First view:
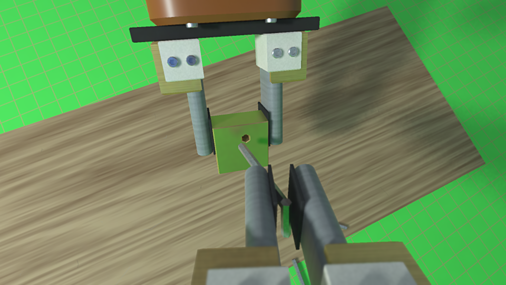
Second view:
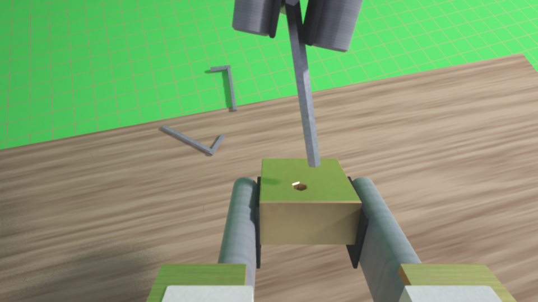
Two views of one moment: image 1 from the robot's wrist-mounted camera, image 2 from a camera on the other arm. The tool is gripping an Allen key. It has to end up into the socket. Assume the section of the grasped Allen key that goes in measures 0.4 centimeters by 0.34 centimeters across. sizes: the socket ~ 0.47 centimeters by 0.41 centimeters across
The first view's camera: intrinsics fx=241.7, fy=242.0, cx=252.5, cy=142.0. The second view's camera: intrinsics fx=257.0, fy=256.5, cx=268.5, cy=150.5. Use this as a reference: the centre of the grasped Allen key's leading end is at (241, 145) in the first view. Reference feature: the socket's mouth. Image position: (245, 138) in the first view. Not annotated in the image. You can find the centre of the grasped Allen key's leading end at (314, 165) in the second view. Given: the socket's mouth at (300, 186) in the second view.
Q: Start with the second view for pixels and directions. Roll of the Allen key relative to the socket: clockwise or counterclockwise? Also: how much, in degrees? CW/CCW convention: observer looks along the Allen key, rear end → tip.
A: Hard to tell from this view: somewhere between 10 degrees clockwise and 26 degrees counterclockwise. I'd look again from closer, or from another side.
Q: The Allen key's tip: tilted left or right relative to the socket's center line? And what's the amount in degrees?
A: 11 degrees right
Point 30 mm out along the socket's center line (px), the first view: (259, 171)
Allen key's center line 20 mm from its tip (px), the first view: (257, 168)
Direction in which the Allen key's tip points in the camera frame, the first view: [-0.40, -0.47, 0.79]
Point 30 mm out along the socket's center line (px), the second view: (305, 90)
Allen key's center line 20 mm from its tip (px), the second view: (305, 99)
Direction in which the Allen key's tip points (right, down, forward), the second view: [0.19, 0.91, 0.37]
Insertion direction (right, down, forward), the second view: [0.00, 0.92, 0.40]
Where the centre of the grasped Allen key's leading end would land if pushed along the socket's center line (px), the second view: (312, 187)
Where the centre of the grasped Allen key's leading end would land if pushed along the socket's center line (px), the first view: (238, 138)
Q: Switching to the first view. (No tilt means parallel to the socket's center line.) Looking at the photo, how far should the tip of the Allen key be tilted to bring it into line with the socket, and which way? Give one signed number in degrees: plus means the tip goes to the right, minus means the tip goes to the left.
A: 10°
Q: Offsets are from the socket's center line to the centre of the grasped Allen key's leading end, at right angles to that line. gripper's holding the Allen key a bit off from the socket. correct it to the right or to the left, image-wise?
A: to the right
